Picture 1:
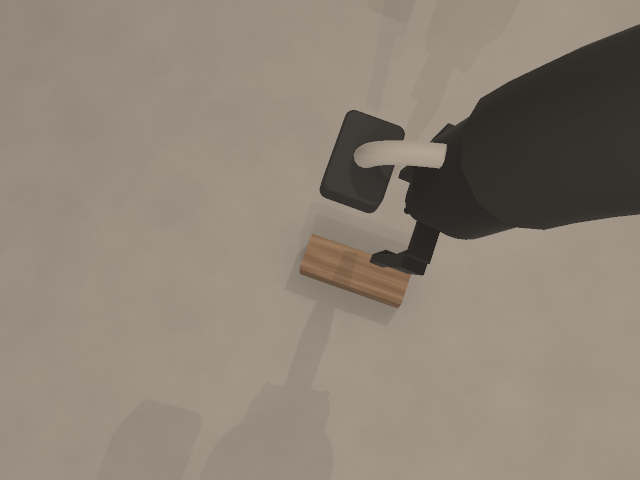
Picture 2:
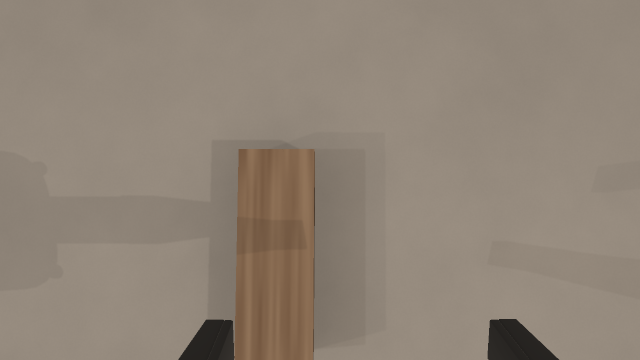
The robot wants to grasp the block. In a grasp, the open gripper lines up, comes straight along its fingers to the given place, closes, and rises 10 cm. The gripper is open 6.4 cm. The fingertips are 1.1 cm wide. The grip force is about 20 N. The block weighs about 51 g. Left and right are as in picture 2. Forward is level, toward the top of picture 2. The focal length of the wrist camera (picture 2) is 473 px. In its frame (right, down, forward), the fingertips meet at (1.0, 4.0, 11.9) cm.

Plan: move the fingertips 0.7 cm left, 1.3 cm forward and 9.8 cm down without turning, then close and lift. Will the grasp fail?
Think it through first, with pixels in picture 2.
Open fingertips: (257, 256) and (396, 256)
Their height above the table: 1.6 cm
Way in: a finger hits the block at (247, 277).
Answer: Yes

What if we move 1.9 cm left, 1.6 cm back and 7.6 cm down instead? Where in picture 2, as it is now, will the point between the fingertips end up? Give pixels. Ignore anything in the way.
(299, 330)

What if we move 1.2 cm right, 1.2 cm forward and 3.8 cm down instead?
(385, 273)
